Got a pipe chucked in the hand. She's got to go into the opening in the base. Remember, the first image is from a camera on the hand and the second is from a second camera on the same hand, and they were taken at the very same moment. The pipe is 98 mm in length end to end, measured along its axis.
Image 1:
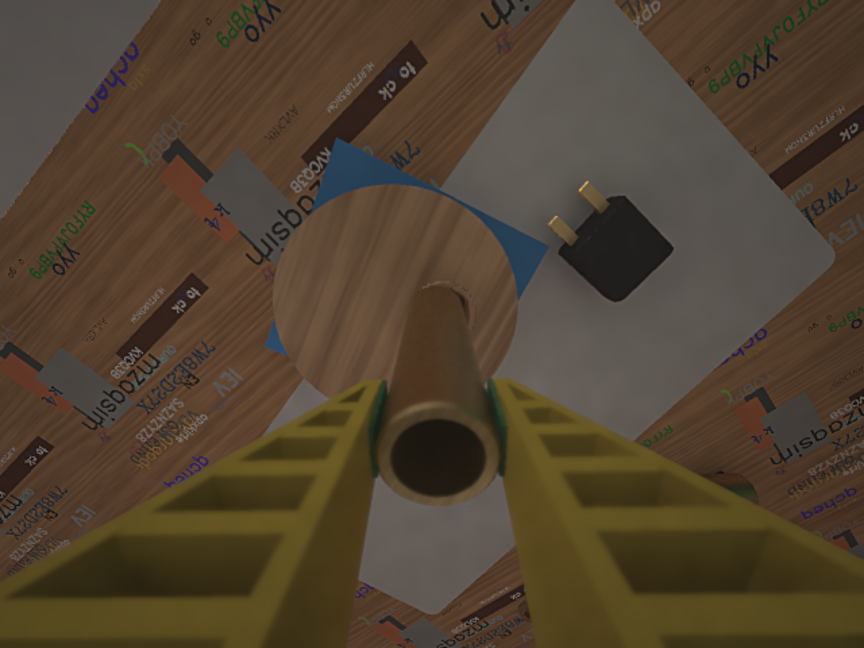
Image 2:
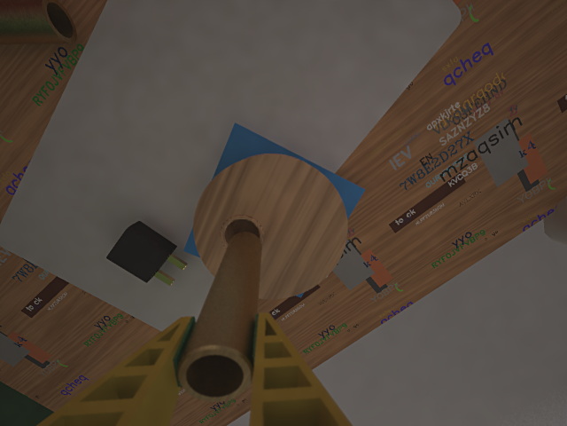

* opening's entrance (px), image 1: (442, 315)
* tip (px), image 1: (435, 311)
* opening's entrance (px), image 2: (241, 236)
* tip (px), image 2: (245, 247)
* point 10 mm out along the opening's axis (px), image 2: (240, 241)
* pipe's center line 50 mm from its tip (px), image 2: (235, 288)
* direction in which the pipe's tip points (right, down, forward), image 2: [-0.06, -0.29, 0.96]
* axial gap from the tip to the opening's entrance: 9.7 mm
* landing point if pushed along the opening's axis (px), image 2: (246, 241)
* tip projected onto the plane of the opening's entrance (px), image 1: (435, 305)
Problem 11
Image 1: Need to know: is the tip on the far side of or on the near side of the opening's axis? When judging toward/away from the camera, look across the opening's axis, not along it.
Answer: near side
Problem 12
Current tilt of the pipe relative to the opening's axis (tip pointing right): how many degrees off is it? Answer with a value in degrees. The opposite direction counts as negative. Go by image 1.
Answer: 1
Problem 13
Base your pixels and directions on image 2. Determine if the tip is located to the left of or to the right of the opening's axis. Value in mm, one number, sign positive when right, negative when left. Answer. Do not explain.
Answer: 5.1
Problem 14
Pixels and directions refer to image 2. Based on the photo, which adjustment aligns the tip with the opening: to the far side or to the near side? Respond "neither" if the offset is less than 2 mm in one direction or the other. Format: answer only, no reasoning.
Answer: near side
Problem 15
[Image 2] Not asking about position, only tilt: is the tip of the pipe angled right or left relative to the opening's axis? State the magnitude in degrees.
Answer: left, 1°
